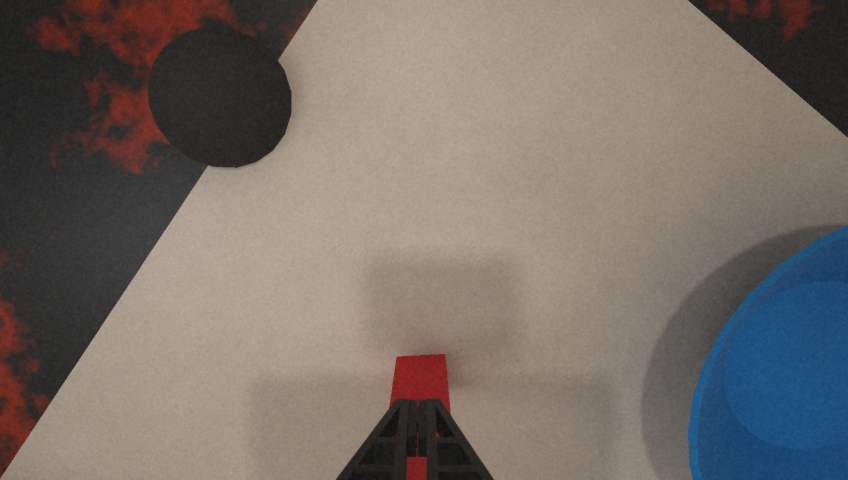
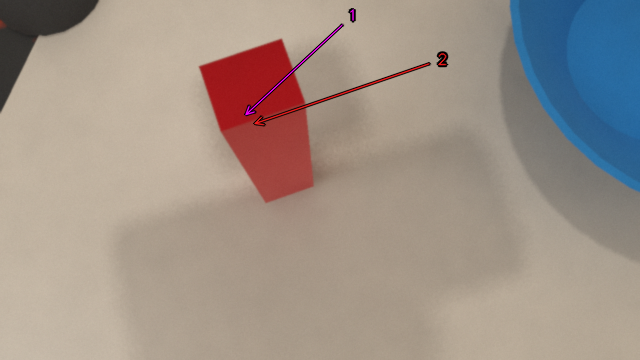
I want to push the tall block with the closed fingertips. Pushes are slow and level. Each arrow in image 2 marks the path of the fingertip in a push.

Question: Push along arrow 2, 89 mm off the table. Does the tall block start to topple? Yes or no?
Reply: Yes
